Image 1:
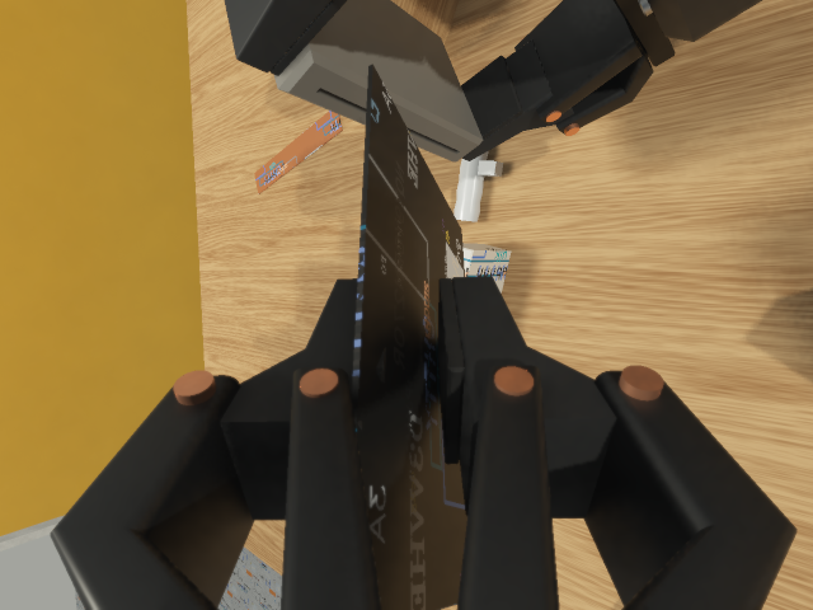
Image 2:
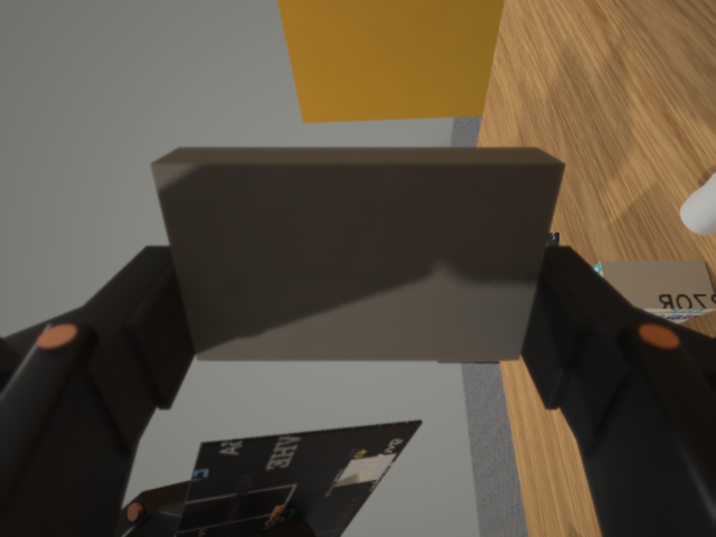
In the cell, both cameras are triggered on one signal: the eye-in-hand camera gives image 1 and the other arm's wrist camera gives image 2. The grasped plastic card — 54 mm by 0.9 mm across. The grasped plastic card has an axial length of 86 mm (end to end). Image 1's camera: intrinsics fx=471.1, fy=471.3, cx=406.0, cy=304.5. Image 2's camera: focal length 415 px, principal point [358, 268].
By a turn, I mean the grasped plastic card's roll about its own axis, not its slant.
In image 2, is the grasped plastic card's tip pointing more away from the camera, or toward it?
toward
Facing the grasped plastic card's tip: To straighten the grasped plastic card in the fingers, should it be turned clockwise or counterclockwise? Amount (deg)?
counterclockwise, 21.9 degrees
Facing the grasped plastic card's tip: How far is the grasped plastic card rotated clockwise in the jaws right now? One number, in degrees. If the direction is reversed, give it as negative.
+21.9
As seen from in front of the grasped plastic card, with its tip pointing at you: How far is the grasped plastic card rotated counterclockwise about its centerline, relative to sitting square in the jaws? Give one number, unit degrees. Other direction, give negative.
-21.9
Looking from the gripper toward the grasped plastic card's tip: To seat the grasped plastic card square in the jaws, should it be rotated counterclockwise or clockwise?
clockwise
